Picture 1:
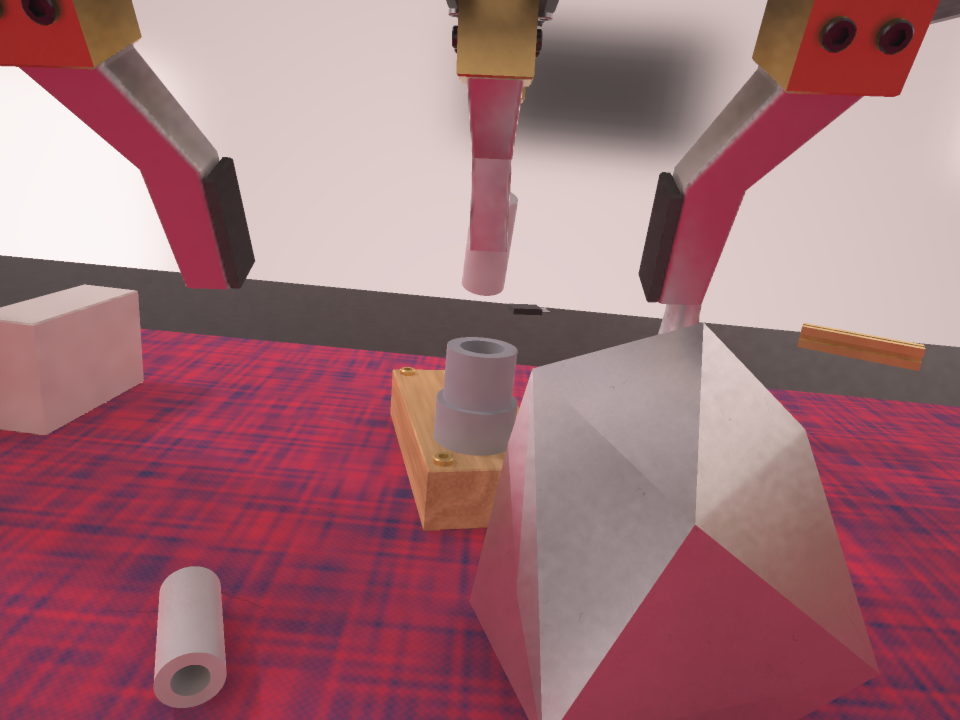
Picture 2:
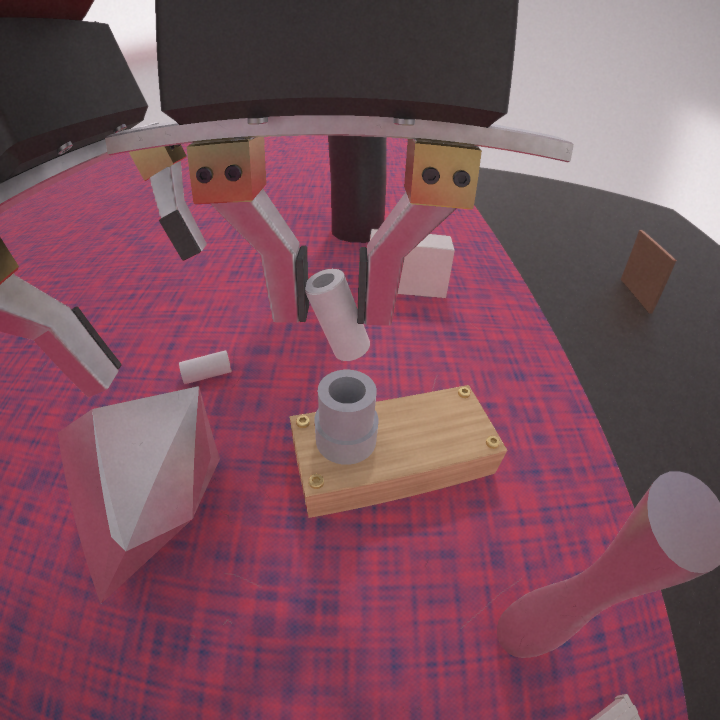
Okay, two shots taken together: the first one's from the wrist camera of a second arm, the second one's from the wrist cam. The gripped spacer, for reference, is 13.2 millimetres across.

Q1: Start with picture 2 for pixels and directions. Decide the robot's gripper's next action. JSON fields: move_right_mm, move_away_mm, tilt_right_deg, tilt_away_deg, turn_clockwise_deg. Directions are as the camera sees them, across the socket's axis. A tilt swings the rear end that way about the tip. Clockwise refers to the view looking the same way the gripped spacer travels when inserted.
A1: {"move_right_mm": -1.3, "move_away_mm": -1.7, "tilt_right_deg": 19, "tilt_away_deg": 2, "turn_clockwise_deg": 0}
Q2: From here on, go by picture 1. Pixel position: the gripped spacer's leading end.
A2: [482, 284]
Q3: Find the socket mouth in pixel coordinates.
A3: [482, 347]
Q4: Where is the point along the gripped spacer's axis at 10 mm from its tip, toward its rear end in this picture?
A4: [486, 255]
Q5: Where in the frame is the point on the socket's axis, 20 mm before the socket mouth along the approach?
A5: [488, 284]
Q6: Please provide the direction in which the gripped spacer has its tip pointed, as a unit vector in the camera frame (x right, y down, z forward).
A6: [-0.12, 0.80, 0.59]
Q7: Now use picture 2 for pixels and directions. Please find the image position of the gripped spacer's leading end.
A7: [351, 347]
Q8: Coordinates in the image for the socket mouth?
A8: [347, 389]
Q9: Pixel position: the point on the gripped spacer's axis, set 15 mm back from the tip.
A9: [338, 314]
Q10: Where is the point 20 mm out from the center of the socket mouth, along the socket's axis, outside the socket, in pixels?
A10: [348, 349]
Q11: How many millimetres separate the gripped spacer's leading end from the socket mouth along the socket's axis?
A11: 19.7 mm
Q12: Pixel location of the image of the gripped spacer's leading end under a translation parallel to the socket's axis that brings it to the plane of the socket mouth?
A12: [350, 386]
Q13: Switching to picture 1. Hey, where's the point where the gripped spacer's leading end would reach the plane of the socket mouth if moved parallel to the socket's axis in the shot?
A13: [477, 345]
